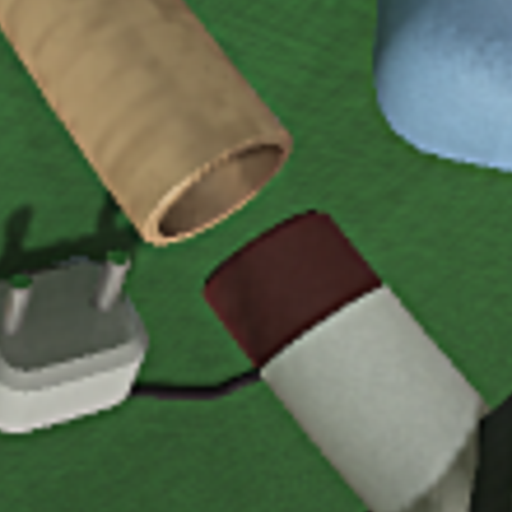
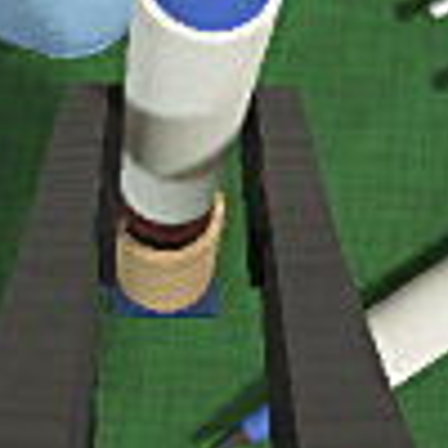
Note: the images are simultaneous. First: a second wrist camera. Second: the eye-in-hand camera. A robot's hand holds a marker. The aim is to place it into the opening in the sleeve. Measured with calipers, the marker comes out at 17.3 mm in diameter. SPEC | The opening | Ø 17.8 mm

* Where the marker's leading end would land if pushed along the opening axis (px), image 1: (216, 192)
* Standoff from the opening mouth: 8 mm
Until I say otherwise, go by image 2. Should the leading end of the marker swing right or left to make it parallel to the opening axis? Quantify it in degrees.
Right, 3°
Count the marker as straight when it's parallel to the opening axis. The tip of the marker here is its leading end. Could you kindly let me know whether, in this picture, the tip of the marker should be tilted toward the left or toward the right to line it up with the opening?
The tip should be tilted toward the right.
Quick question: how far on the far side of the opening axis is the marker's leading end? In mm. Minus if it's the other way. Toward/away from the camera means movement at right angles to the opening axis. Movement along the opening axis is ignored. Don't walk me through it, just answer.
-1
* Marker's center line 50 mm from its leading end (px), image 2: (188, 82)
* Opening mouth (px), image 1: (221, 191)
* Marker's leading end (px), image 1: (260, 249)
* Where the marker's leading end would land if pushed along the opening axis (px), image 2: (165, 211)
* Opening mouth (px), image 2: (165, 205)
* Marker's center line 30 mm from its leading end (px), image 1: (429, 457)
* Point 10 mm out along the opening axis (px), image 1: (274, 257)
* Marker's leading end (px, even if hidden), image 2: (166, 197)
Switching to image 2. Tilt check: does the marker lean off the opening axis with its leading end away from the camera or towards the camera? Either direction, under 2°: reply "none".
none
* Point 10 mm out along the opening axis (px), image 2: (166, 189)
